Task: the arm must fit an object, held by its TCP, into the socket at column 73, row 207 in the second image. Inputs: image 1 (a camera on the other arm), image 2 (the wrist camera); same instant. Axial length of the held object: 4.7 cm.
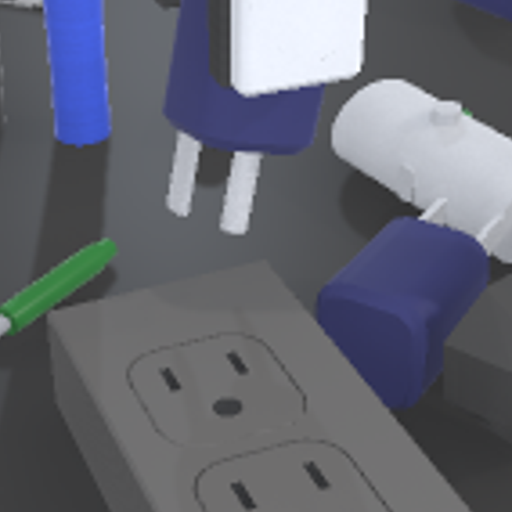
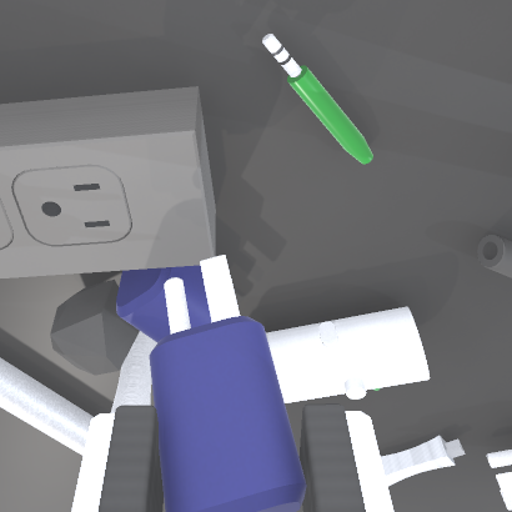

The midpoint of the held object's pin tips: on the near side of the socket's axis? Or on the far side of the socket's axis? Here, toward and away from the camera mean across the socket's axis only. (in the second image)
far side

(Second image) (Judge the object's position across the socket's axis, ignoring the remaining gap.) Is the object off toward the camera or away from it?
away

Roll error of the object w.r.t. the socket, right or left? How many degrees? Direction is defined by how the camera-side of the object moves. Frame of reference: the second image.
left, 3 degrees

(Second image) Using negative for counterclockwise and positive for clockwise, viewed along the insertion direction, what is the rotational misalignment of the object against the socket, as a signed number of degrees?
-3°

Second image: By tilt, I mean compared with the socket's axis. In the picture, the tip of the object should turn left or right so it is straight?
right

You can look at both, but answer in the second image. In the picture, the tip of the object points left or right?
left

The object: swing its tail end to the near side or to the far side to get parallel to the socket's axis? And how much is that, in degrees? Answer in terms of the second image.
near side, 12 degrees

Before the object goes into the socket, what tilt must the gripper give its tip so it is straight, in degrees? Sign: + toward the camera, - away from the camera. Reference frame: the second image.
-12°
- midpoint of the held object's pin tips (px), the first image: [218, 221]
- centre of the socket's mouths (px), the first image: [214, 387]
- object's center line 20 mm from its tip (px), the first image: [239, 113]
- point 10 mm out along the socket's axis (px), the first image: [214, 340]
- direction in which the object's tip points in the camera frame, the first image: [-0.15, 0.88, 0.45]
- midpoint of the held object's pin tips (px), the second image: [196, 275]
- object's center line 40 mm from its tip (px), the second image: [233, 476]
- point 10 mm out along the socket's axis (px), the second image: [62, 236]
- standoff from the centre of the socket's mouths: 12.6 mm
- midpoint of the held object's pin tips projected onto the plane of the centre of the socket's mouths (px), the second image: [198, 236]
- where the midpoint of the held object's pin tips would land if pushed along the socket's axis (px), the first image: [218, 279]

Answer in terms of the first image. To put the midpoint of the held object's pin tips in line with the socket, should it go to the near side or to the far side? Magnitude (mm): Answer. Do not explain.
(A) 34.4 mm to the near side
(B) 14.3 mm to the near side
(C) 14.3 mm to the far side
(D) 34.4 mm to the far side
A
